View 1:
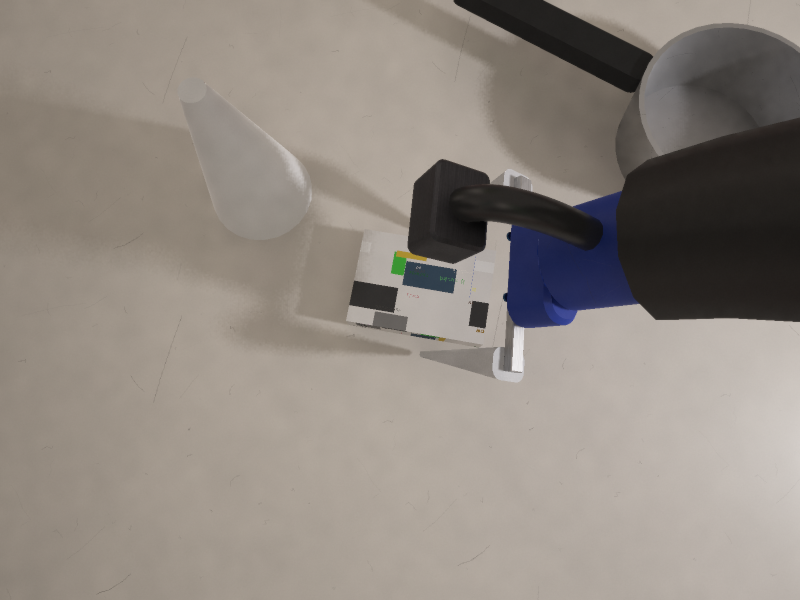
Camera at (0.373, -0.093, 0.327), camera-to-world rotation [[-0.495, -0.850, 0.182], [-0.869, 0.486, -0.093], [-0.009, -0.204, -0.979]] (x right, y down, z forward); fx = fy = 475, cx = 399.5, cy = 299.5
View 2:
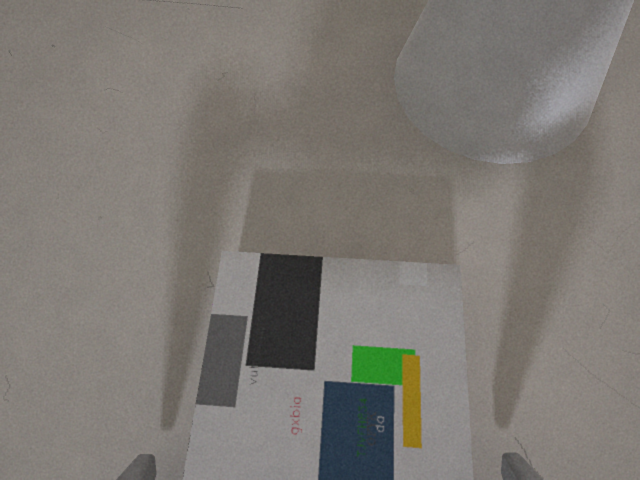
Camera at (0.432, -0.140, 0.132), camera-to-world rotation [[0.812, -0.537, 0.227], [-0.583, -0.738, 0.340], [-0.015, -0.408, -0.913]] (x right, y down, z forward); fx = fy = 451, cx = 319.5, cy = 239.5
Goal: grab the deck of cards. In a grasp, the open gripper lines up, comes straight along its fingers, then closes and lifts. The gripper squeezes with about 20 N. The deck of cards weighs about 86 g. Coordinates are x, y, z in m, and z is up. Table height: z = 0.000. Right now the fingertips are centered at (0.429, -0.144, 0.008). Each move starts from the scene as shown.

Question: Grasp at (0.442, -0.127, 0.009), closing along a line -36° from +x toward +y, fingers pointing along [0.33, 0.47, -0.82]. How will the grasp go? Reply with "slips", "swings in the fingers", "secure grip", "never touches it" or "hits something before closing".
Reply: secure grip

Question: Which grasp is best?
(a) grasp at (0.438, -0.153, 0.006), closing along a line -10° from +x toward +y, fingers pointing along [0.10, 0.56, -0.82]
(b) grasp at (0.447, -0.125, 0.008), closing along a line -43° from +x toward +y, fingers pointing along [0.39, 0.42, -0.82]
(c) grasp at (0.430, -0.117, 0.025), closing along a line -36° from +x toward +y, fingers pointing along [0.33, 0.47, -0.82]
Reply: (b)

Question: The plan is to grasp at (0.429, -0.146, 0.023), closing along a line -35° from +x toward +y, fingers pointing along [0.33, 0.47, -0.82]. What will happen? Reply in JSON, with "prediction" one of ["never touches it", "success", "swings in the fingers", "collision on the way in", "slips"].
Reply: {"prediction": "never touches it"}
